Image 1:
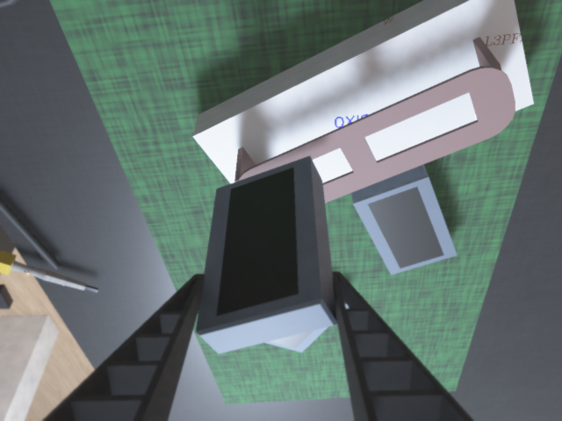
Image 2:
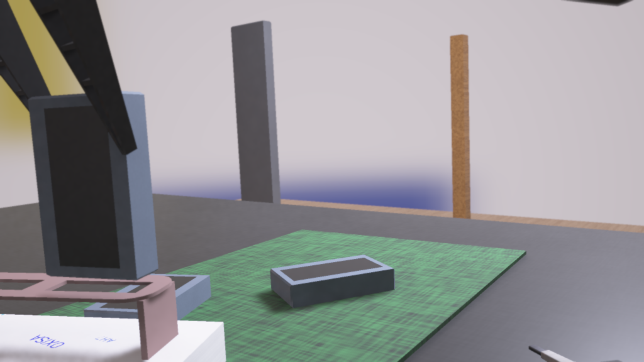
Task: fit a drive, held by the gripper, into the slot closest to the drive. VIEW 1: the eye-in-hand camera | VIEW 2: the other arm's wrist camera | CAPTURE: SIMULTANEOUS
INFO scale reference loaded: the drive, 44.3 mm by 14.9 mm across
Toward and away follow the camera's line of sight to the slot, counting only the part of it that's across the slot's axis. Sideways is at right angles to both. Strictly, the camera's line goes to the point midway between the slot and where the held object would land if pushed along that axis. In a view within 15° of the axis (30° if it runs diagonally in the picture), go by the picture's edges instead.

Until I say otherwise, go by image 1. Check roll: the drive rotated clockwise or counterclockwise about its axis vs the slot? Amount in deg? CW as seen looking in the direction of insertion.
clockwise, 5°
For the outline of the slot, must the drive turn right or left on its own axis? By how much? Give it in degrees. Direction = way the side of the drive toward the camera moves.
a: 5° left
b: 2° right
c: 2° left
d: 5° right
a
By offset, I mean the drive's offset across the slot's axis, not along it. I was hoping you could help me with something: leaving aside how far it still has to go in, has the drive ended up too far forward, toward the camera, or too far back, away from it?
forward
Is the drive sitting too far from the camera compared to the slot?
No
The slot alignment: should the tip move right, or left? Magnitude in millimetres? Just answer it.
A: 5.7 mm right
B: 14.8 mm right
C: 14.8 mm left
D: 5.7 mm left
B
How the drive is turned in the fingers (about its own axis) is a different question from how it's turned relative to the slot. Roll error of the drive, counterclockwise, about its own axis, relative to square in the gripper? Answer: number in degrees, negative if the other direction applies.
23
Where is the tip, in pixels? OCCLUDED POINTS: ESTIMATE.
(269, 183)
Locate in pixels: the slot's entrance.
(302, 179)
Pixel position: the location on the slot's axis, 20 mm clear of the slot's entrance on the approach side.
(303, 208)
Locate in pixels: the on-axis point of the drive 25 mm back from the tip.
(268, 223)
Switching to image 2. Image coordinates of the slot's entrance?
(99, 286)
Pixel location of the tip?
(102, 274)
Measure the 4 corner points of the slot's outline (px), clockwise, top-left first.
(43, 290), (66, 280), (153, 282), (135, 292)
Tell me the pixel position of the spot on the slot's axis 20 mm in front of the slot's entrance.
(95, 242)
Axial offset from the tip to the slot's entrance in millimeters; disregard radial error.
9.2 mm
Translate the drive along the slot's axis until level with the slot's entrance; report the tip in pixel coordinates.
(104, 295)
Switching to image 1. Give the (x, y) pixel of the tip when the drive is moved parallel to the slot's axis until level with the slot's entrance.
(269, 170)
